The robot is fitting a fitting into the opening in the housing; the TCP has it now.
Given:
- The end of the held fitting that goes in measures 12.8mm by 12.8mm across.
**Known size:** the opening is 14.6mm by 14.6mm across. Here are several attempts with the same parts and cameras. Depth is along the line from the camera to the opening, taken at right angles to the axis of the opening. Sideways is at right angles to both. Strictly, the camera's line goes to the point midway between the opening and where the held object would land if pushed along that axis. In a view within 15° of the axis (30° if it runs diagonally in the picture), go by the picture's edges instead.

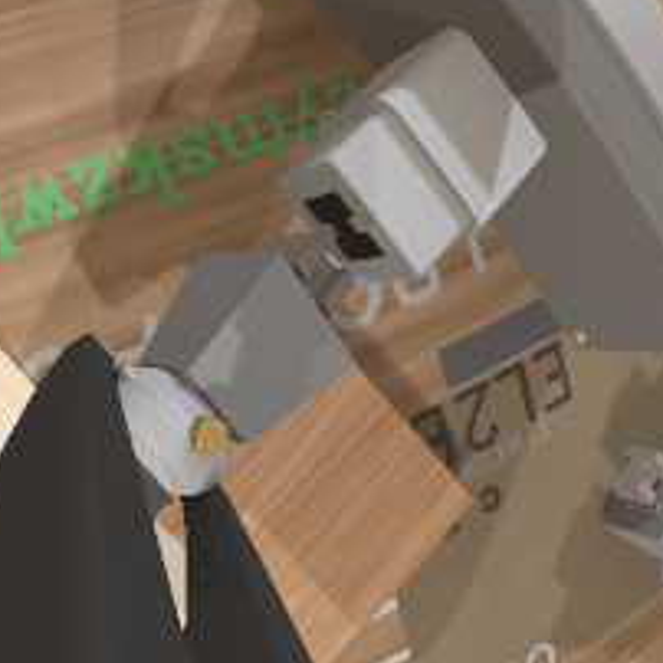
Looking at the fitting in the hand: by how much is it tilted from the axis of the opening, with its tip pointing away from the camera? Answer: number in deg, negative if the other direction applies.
+9
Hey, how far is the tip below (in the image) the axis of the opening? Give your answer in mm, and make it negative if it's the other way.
+1
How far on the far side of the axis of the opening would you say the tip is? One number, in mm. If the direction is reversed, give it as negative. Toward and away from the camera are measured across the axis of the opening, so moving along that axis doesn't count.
+9
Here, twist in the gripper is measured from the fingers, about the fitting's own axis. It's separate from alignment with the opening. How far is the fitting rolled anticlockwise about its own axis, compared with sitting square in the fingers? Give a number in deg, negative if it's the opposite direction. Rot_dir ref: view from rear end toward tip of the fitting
0
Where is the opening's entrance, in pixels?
(342, 227)
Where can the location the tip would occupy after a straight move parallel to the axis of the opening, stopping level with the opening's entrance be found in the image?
(332, 243)
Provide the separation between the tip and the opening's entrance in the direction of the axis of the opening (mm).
4 mm

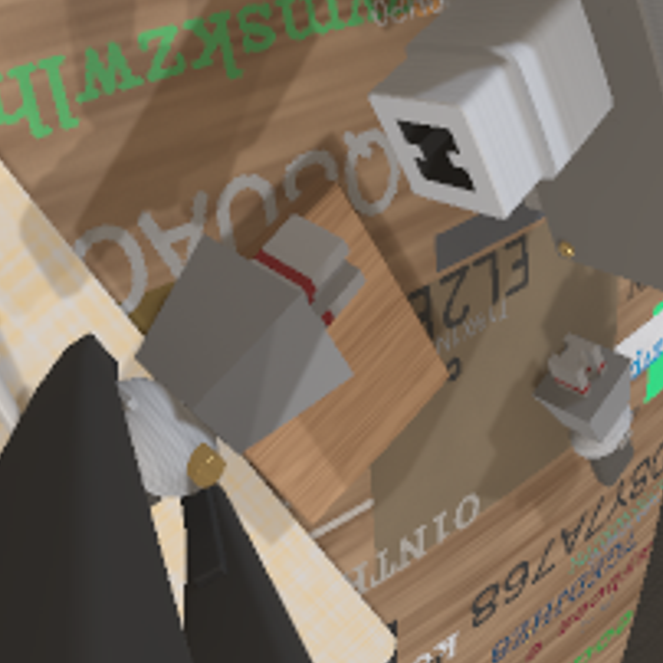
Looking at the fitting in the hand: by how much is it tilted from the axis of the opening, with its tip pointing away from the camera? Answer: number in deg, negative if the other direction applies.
-3
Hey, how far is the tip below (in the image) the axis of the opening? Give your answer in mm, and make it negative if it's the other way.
-2
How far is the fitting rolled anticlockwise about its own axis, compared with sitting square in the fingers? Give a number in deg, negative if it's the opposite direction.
-22
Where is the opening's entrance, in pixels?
(435, 155)
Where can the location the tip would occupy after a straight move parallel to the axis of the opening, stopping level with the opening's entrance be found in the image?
(430, 149)
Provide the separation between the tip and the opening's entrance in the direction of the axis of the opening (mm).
29 mm

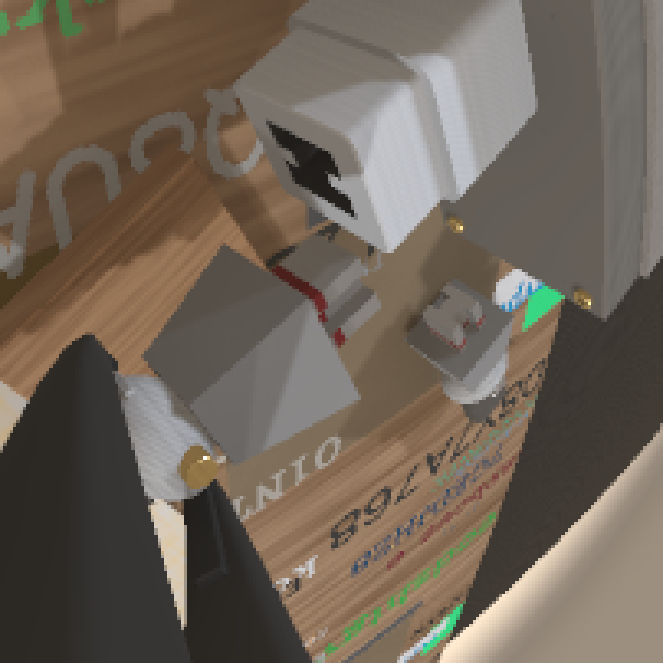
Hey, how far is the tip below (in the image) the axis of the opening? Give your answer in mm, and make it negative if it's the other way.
+16
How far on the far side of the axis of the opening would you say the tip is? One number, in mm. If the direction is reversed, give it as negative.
+21
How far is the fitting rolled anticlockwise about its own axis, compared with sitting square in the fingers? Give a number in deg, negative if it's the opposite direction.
-15
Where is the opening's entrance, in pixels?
(311, 169)
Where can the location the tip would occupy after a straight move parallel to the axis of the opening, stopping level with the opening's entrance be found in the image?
(350, 266)
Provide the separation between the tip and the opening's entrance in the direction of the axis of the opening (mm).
1 mm

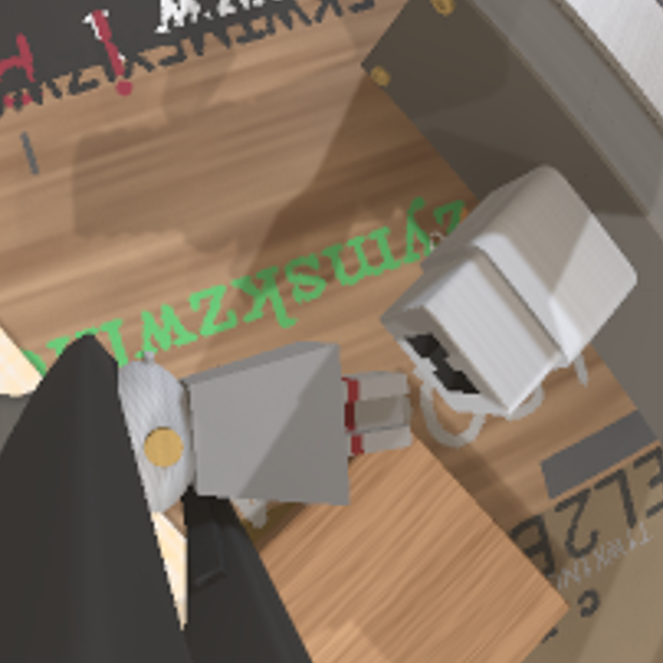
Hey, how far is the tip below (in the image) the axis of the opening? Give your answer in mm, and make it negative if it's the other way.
0
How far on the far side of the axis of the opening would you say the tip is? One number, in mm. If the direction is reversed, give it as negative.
-7
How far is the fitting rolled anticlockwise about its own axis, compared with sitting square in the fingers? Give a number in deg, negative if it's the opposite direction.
+23
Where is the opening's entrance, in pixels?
(440, 364)
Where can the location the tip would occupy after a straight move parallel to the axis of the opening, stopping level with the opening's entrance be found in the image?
(447, 356)
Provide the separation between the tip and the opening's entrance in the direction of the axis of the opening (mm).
14 mm

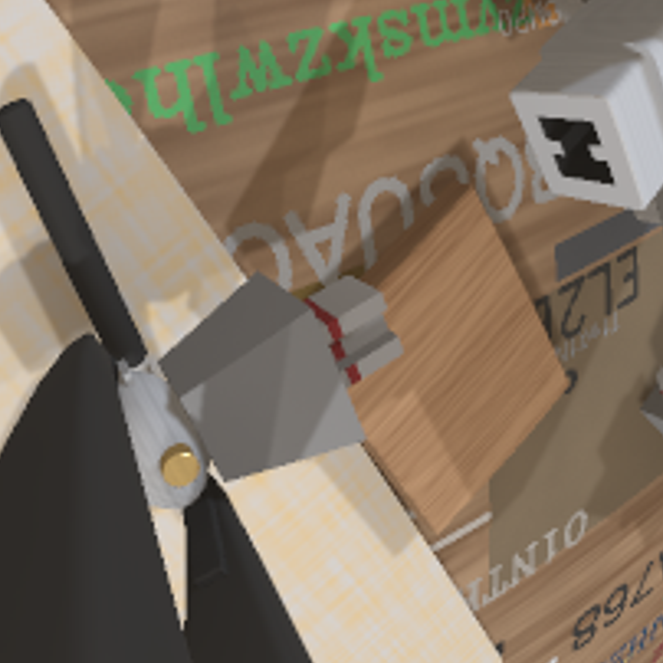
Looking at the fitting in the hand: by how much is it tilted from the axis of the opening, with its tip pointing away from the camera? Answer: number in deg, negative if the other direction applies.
0
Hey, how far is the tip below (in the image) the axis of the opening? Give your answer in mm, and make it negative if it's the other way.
-6
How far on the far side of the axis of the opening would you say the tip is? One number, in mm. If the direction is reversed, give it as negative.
+3
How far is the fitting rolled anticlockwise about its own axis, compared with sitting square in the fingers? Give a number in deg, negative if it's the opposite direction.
+1
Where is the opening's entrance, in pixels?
(576, 150)
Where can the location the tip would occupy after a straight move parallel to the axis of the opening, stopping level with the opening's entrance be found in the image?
(551, 136)
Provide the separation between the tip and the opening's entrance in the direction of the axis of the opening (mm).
53 mm

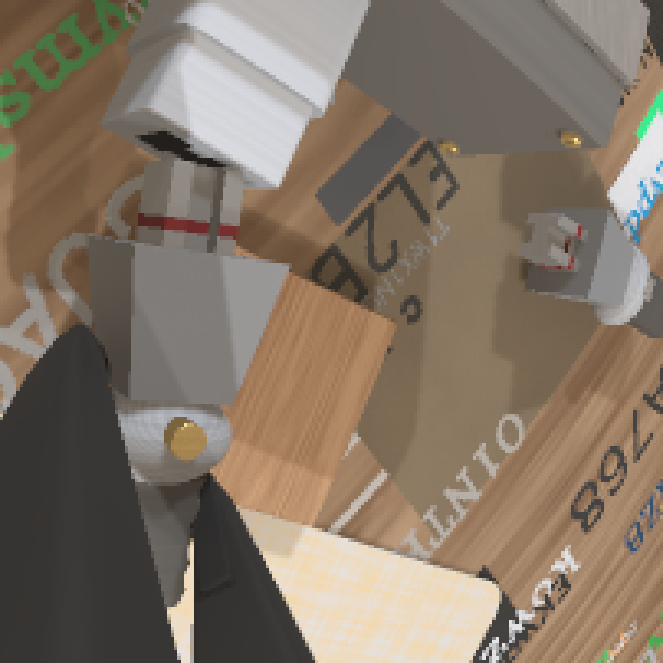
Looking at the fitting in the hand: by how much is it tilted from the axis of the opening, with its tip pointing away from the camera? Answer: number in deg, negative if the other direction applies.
-7
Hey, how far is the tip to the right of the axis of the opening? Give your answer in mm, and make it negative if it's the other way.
+2
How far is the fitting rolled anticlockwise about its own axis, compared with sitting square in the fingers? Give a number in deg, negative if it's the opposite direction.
+1
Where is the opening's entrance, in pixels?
(184, 154)
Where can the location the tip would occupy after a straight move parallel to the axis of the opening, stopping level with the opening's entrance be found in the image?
(200, 154)
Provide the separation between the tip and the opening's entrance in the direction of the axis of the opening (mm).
2 mm

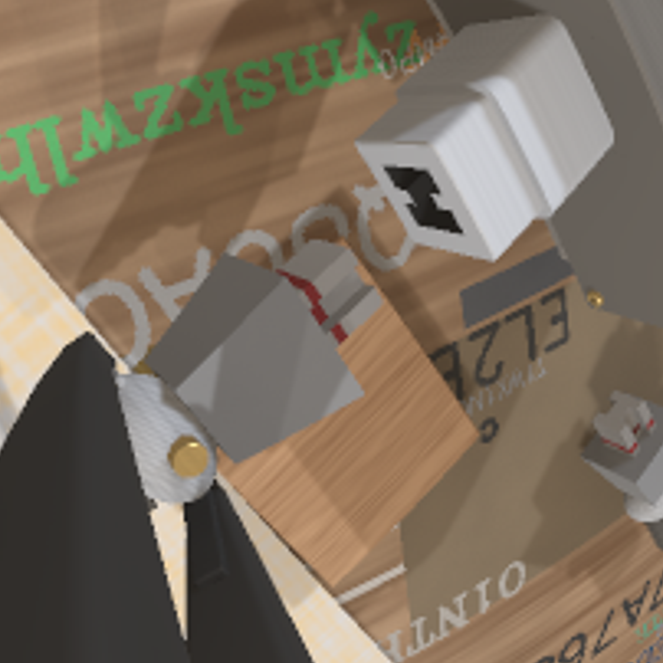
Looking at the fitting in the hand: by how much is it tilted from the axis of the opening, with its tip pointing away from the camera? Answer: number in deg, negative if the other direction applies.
0
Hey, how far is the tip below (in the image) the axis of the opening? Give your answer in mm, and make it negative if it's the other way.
0
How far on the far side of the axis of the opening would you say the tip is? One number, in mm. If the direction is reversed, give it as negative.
0
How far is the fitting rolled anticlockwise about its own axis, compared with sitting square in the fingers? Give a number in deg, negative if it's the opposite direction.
0
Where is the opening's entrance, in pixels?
(422, 199)
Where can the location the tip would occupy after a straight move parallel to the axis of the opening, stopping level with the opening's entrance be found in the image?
(422, 199)
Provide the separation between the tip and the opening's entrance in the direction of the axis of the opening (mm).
20 mm

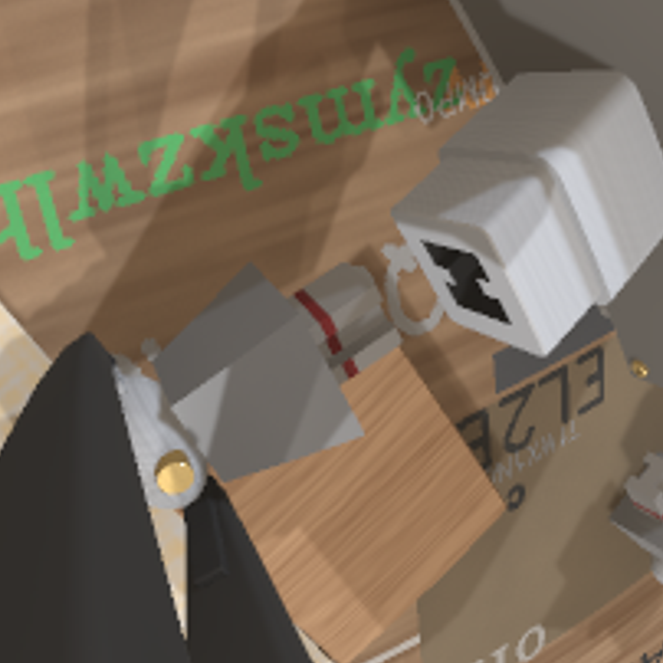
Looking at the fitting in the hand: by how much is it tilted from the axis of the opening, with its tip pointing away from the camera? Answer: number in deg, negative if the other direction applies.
-5
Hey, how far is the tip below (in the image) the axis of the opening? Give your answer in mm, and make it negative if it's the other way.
-9
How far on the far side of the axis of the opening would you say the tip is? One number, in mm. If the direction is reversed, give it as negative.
+10
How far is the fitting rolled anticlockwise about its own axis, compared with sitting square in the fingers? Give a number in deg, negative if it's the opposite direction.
-3
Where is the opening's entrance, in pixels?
(466, 281)
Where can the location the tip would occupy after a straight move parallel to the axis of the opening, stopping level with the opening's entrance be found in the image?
(417, 260)
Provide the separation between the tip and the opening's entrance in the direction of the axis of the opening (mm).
11 mm
